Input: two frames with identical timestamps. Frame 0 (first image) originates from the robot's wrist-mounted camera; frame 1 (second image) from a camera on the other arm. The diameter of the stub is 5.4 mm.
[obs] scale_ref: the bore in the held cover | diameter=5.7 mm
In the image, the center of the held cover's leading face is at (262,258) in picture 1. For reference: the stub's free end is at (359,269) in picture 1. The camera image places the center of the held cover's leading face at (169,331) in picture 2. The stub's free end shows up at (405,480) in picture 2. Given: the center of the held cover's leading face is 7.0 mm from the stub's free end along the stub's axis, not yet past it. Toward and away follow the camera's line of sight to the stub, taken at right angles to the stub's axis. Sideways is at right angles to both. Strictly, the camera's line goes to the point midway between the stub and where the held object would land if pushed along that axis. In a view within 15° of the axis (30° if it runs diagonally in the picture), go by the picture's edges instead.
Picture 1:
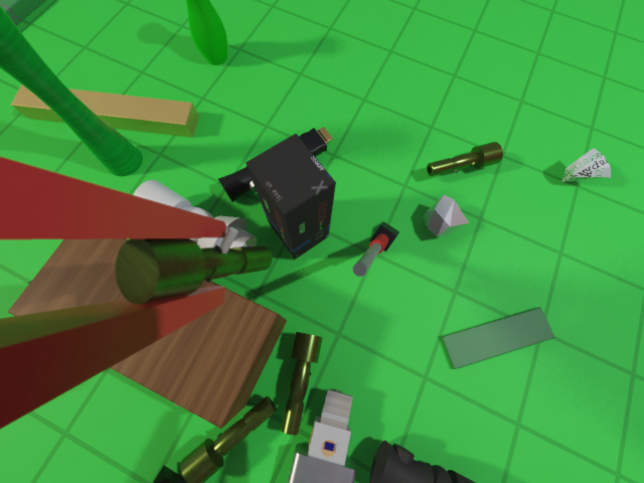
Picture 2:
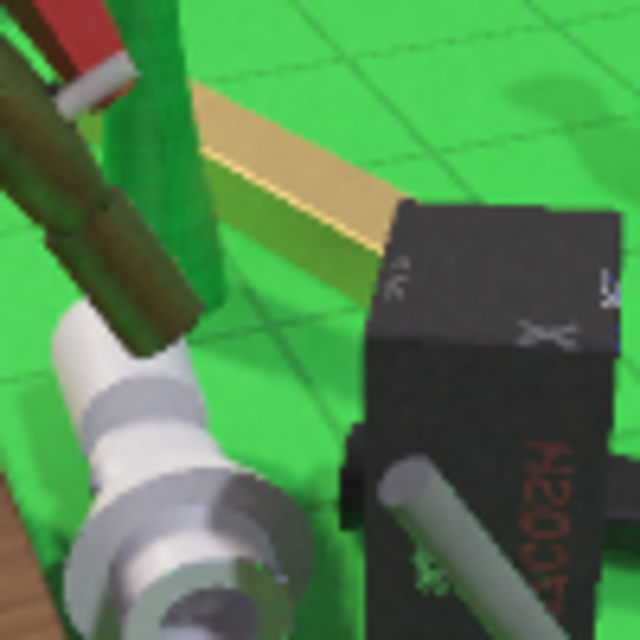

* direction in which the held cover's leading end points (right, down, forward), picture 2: [0.54, 0.74, 0.40]
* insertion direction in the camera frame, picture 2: [0.53, 0.64, 0.56]
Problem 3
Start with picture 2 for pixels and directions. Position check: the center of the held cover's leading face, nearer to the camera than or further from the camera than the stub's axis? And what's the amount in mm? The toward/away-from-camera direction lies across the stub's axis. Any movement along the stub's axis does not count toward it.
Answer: 35.9 mm further
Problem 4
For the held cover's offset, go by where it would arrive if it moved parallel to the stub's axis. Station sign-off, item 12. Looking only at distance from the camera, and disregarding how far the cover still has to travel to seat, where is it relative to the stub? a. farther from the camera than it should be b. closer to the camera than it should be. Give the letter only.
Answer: a
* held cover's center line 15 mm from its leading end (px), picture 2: (81,215)
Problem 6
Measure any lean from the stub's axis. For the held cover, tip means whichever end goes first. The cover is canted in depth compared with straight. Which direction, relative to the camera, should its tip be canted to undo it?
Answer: Away from the camera
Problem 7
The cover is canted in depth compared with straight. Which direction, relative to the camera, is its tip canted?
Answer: Toward the camera
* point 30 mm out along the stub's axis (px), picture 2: (211,238)
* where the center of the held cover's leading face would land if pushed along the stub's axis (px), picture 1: (270,255)
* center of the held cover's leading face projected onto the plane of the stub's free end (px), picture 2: (207,377)
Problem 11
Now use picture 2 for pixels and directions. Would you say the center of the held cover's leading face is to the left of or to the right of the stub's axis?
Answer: left
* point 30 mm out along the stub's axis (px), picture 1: (342,292)
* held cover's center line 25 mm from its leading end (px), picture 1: (215,262)
